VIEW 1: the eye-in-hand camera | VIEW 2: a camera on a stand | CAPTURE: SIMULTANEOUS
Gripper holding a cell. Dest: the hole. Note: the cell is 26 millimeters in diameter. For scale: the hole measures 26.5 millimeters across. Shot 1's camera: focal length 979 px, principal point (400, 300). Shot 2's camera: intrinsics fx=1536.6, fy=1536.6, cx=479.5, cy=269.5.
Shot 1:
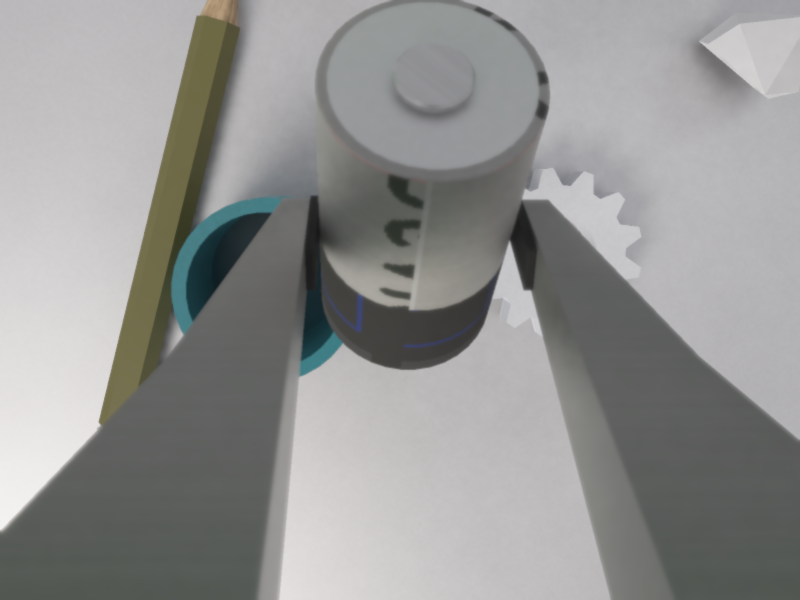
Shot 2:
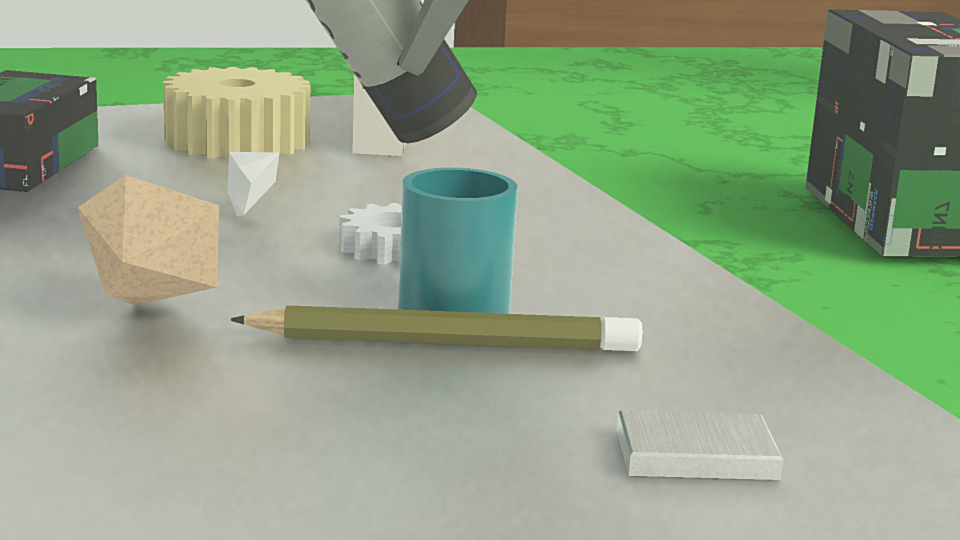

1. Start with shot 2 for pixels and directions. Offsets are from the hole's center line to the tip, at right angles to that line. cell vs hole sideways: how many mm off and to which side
7 mm, left
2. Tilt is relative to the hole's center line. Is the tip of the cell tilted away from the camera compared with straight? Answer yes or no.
yes
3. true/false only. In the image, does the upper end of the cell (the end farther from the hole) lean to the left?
true
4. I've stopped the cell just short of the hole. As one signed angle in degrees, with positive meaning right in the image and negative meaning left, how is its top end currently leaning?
-33°
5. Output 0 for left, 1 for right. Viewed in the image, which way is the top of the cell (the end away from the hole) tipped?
0
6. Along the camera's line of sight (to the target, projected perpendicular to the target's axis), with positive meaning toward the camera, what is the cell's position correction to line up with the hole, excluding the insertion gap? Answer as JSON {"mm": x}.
{"mm": 21}
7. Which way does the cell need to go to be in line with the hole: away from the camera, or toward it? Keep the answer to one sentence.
It needs to go toward the camera.
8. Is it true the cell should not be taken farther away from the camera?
Yes
